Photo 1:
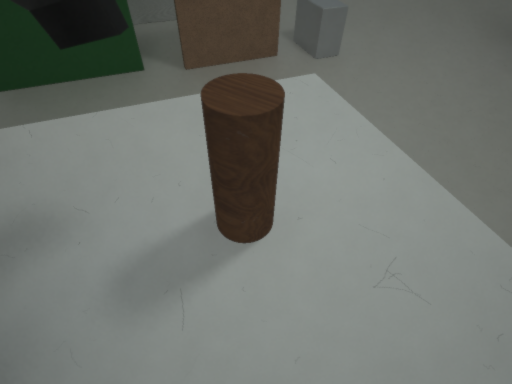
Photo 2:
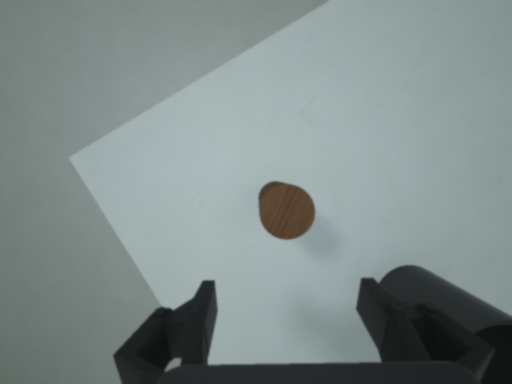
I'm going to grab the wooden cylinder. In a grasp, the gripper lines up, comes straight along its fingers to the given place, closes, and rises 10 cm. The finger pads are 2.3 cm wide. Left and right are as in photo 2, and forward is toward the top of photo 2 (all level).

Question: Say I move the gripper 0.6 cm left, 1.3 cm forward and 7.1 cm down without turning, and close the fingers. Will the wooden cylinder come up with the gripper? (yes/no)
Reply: no

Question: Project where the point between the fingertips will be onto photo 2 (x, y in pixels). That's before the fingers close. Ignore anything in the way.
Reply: [269, 237]

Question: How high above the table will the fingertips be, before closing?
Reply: 6.3 cm

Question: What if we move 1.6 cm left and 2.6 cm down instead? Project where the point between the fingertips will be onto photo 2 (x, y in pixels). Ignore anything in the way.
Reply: [258, 274]

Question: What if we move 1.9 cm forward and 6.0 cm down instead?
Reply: [277, 234]

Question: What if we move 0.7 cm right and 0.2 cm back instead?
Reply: [299, 299]

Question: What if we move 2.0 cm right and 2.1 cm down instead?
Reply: [313, 277]

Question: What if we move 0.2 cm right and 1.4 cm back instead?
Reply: [289, 319]

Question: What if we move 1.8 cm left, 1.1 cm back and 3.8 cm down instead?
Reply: [256, 282]

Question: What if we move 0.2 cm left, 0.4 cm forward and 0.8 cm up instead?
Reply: [285, 296]

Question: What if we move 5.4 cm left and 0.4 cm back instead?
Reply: [192, 302]
